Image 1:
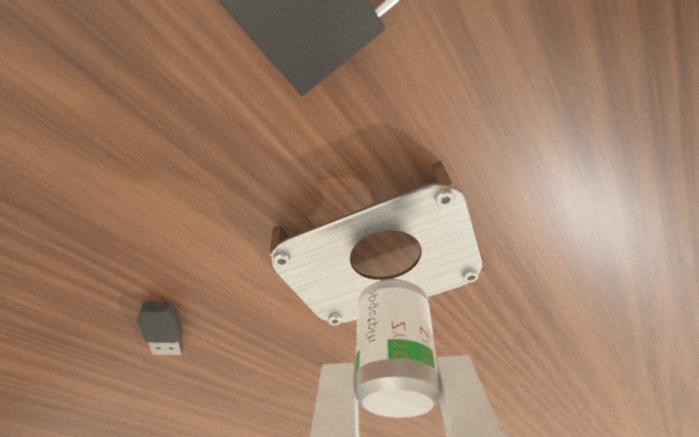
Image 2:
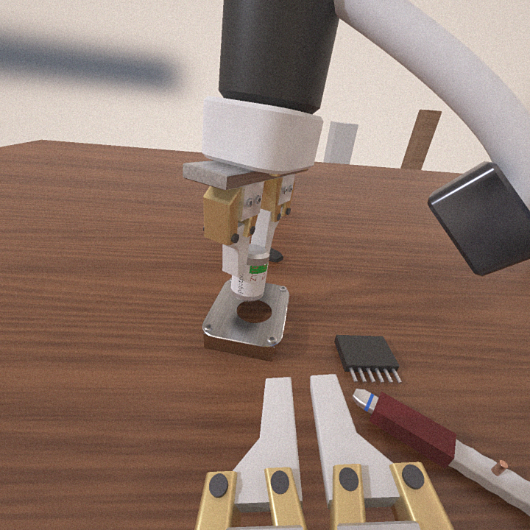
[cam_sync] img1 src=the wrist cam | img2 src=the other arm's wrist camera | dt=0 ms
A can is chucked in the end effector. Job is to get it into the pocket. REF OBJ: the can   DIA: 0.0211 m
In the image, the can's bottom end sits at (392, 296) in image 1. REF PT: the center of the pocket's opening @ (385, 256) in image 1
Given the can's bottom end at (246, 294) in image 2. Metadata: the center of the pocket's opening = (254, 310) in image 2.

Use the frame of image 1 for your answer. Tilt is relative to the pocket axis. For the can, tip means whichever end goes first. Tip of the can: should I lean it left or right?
Left.
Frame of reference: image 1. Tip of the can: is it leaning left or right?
Right.
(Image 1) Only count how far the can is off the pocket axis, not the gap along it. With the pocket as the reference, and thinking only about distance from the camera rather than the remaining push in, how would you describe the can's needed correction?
Closer to the camera
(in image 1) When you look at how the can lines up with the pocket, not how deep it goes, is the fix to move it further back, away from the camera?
No
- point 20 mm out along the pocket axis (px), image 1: (397, 310)
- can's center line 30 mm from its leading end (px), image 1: (397, 398)
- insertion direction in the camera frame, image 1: [-0.08, -0.65, 0.75]
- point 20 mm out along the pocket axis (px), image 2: (256, 285)
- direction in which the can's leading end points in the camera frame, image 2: [-0.14, 0.91, 0.40]
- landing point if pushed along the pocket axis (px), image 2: (245, 307)
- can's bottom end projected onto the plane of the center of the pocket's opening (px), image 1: (387, 269)
